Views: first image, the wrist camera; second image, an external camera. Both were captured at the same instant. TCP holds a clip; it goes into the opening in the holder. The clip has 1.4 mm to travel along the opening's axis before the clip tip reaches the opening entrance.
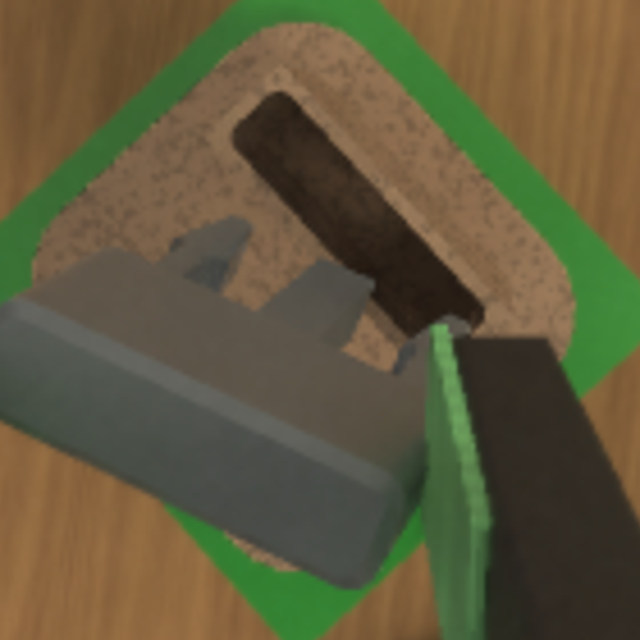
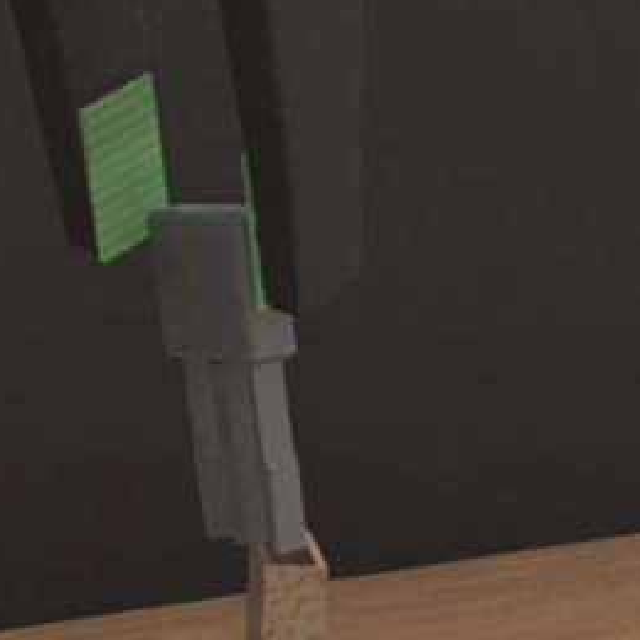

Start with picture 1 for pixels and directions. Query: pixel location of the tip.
[338, 295]
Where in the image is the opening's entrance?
[356, 224]
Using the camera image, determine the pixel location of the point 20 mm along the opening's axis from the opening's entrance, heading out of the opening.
[340, 234]
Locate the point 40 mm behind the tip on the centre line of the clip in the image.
[216, 408]
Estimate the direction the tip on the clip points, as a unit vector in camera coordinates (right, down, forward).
[0.25, -0.05, 0.97]
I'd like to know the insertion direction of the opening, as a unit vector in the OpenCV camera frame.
[0.12, 0.08, 0.99]
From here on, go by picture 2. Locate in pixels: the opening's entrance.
[287, 547]
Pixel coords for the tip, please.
[256, 542]
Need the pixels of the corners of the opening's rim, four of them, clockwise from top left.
[259, 530], [301, 532], [318, 566], [273, 564]
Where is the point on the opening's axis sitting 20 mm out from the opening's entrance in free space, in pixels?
[294, 416]
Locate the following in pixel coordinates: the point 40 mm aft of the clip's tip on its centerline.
[218, 275]
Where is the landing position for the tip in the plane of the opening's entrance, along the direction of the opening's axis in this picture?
[255, 551]
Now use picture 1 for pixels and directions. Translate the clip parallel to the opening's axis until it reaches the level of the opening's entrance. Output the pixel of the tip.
[339, 294]
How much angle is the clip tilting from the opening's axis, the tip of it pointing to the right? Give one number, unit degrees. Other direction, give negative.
+8
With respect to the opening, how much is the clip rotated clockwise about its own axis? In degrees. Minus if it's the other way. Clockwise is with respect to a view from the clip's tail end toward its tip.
-24
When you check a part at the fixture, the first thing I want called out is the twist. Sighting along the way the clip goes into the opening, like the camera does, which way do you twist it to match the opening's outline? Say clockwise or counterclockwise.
clockwise
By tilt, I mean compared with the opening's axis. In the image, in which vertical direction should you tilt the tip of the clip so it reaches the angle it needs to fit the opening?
Down
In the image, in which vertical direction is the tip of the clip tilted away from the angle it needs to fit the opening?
Up
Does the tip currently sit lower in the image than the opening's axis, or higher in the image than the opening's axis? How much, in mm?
Lower, 6 mm
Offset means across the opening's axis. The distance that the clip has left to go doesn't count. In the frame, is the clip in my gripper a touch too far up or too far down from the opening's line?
down
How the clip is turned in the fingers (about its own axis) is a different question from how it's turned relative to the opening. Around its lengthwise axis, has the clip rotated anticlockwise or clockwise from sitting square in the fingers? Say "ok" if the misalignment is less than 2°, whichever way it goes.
Clockwise
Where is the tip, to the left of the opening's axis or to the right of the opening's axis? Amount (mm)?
Left, 1 mm
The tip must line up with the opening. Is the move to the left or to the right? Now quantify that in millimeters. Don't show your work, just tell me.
Right, 1 mm
